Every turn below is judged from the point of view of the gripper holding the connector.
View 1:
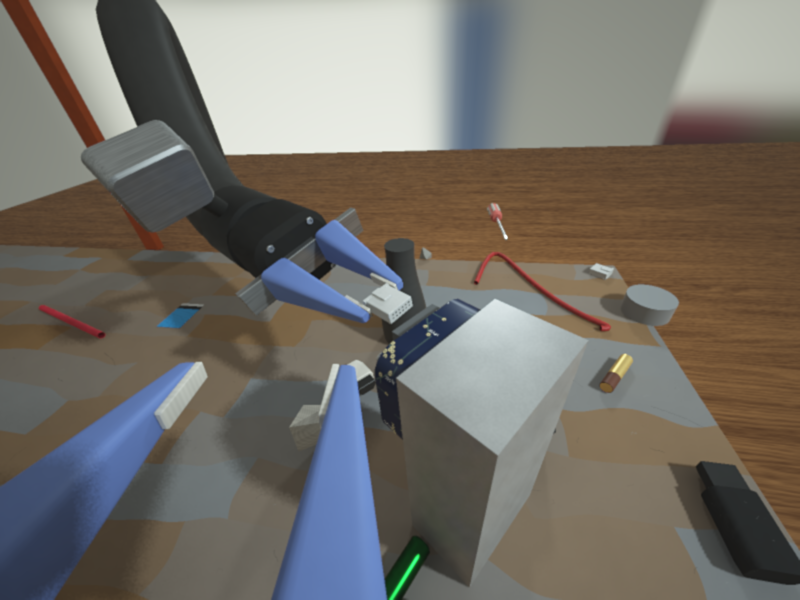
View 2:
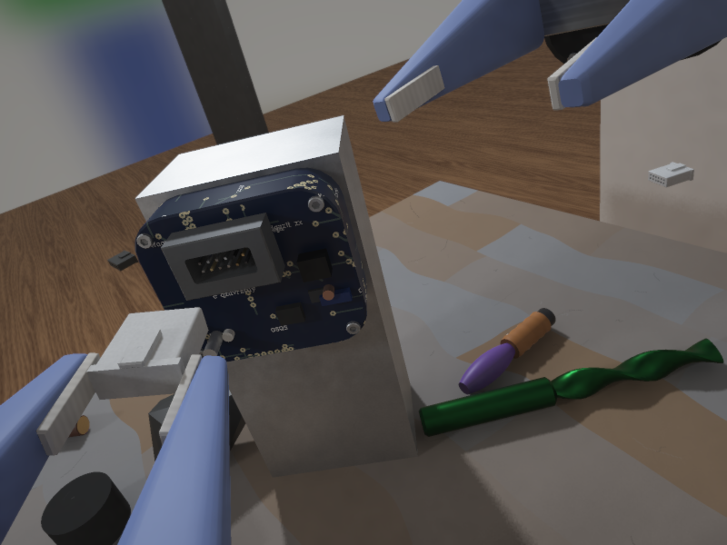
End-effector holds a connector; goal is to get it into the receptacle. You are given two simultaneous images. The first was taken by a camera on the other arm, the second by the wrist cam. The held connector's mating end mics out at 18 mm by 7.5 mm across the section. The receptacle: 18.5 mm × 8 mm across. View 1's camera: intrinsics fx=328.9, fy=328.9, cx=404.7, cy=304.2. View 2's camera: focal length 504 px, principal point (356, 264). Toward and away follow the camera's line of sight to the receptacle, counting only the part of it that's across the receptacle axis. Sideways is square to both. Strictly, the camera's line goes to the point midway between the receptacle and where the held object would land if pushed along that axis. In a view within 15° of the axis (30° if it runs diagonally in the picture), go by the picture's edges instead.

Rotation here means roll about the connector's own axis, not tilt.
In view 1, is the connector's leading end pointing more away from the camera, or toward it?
Toward
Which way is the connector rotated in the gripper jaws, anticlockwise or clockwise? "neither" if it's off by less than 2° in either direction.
Anticlockwise
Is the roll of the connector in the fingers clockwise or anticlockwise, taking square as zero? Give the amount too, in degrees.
Anticlockwise, 7°
